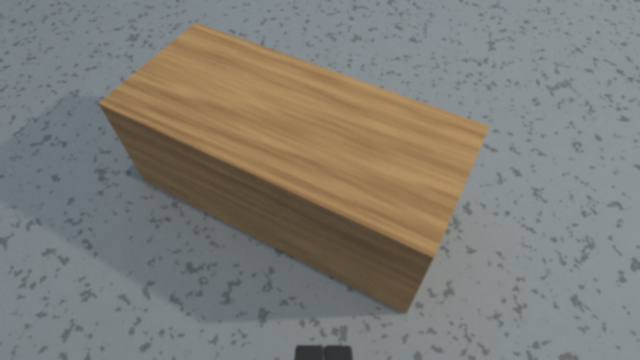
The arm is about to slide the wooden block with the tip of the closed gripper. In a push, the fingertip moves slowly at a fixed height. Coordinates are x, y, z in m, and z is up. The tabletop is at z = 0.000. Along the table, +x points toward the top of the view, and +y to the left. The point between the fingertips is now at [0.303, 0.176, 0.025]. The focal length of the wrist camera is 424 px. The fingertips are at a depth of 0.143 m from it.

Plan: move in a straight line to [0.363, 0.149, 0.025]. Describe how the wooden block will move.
It slides, and turns counterclockwise by about 20° (seen from above).

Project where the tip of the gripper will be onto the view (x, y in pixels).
[386, 207]

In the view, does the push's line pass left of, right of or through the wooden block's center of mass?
Right of it
